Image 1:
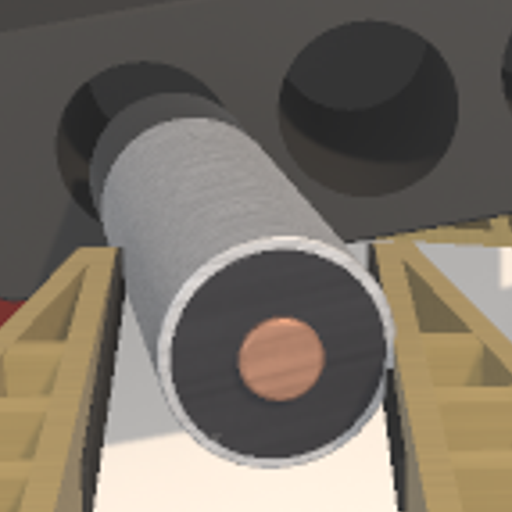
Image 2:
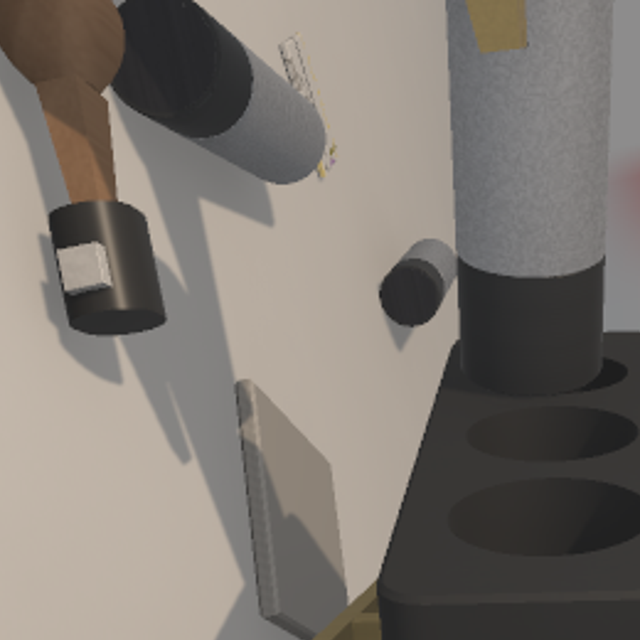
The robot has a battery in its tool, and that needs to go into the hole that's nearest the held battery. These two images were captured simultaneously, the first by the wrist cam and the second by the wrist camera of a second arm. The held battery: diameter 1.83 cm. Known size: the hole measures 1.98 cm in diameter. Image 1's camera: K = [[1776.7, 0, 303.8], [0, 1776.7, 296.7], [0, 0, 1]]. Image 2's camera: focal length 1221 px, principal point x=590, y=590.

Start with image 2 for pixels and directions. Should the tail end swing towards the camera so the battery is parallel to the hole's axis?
no
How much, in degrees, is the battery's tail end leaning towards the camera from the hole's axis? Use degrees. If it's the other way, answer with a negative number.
10
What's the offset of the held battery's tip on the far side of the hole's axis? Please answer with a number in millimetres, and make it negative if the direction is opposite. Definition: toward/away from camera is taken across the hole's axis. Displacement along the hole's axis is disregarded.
-2
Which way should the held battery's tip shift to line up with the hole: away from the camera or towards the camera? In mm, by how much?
2 mm away
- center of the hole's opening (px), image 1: x=146, y=150
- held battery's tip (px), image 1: x=173, y=174
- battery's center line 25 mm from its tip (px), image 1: x=205, y=229
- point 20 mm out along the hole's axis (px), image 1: x=134, y=204
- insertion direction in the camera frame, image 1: [-0.02, -0.35, 0.94]
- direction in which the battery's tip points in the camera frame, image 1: [-0.19, -0.27, 0.94]
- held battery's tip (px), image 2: x=531, y=366
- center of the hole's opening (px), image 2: x=553, y=372
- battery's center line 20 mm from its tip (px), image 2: x=530, y=213
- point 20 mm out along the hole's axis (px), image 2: x=548, y=216
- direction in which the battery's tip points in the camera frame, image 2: [-0.02, 0.81, 0.59]
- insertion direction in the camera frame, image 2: [0.02, 0.90, 0.44]
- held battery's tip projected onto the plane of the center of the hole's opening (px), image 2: x=531, y=378
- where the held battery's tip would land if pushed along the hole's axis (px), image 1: x=174, y=170
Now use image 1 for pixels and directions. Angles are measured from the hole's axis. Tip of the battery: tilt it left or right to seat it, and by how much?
Right by 9°
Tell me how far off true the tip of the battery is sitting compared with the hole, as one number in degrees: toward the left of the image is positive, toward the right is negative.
9°
